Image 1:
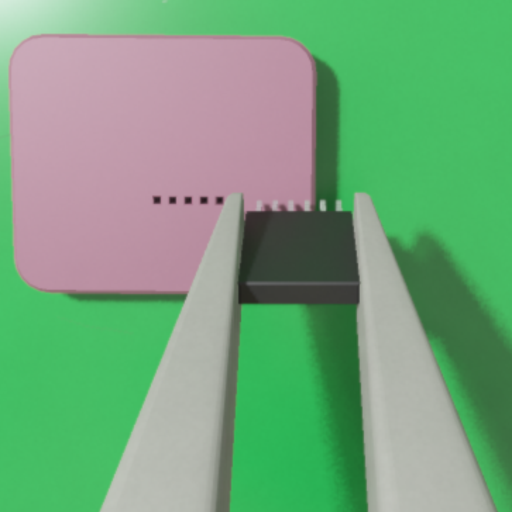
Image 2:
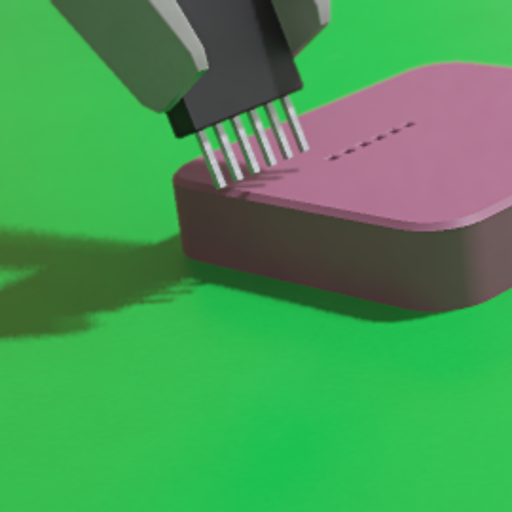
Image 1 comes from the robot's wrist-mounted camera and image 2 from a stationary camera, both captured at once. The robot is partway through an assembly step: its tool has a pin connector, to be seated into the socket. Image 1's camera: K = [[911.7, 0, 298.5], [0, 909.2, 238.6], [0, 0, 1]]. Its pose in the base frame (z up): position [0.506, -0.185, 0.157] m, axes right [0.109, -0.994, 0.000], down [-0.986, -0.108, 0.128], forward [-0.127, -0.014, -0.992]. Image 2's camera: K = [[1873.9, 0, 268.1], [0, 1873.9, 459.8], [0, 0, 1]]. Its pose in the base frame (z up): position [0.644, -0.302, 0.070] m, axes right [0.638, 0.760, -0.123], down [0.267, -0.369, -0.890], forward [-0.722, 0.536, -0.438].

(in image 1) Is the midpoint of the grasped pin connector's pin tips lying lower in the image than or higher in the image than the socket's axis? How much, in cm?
lower, 0.02 cm
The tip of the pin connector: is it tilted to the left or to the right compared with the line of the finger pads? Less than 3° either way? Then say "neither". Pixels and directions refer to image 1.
neither
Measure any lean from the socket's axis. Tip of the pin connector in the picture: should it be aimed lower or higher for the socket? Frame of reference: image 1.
lower
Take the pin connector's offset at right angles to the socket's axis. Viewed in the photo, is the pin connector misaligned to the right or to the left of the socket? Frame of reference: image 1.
Right
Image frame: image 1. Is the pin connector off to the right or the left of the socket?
It's off to the right.
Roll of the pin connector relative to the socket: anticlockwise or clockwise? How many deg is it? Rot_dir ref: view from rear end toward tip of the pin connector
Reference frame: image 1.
anticlockwise, 1°
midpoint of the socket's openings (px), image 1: (196, 200)
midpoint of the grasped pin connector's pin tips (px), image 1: (299, 202)
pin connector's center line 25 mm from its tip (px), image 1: (299, 283)
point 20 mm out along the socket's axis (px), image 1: (180, 212)
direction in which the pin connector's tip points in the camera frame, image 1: [0.00, -0.47, 0.88]
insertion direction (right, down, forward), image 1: [0.00, -0.13, 0.99]
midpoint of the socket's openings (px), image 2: (371, 140)
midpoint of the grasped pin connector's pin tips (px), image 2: (263, 169)
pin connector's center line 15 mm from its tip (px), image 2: (210, 32)
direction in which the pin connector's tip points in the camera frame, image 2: [0.37, 0.91, 0.17]
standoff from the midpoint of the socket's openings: 0.19 cm
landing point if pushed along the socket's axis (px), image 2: (266, 186)
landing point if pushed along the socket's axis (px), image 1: (299, 201)
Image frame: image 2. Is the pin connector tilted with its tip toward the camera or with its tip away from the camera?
It's tilted 15° with its tip toward the camera.
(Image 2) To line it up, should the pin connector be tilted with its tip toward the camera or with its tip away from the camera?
Tilt it 15° with its tip away from the camera.
